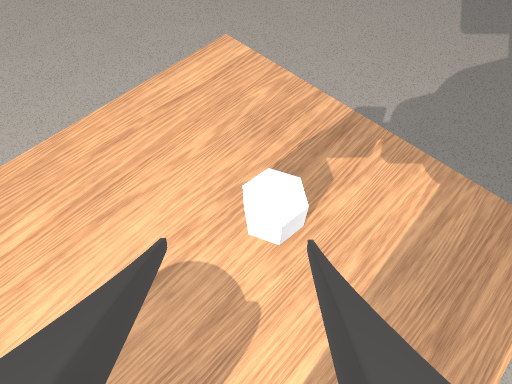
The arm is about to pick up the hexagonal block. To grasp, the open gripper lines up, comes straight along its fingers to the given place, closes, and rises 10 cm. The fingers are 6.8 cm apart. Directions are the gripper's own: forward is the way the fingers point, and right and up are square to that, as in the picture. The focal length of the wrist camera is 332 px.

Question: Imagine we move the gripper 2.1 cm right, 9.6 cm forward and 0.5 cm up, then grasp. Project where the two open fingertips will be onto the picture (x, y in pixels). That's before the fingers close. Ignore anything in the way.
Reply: (227, 179) and (317, 180)

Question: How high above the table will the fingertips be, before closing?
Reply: 3.3 cm

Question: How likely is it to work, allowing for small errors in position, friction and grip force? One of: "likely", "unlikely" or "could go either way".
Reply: unlikely

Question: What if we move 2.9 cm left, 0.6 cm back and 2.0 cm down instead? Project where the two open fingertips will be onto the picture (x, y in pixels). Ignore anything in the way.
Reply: (107, 285) and (247, 287)

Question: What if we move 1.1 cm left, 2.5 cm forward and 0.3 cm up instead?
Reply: (158, 218) and (281, 219)
